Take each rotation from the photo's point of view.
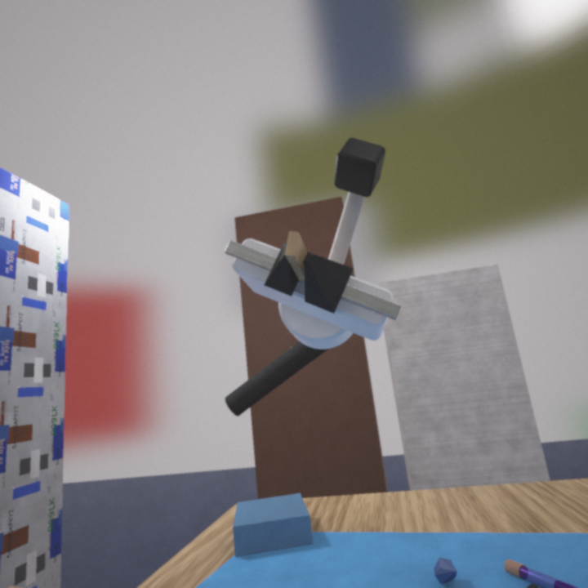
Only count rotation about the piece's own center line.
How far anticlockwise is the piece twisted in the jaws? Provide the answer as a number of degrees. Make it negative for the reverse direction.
14

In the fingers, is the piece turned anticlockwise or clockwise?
Anticlockwise
